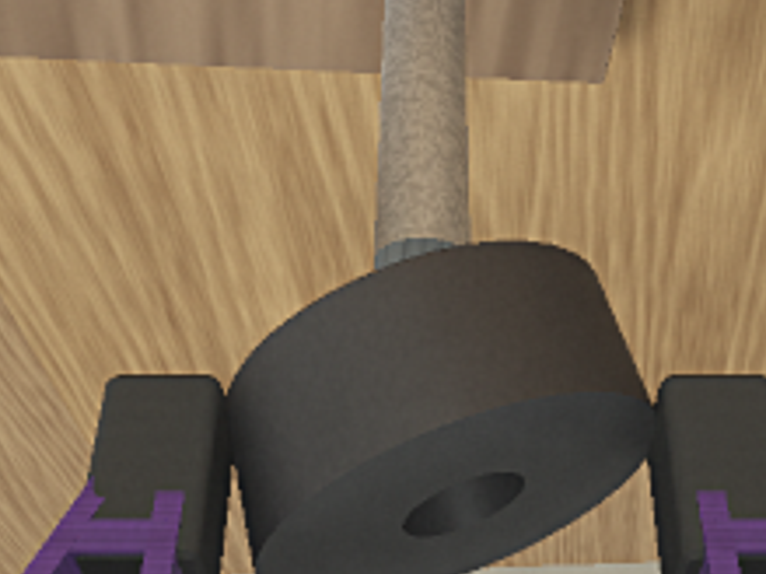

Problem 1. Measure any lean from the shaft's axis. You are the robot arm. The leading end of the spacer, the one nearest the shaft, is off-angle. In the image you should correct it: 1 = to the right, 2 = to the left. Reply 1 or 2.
1
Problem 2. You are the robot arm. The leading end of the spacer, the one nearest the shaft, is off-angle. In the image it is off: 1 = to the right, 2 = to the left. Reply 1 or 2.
2
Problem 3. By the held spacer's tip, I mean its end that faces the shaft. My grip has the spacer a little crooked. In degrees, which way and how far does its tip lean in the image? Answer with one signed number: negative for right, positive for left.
18°
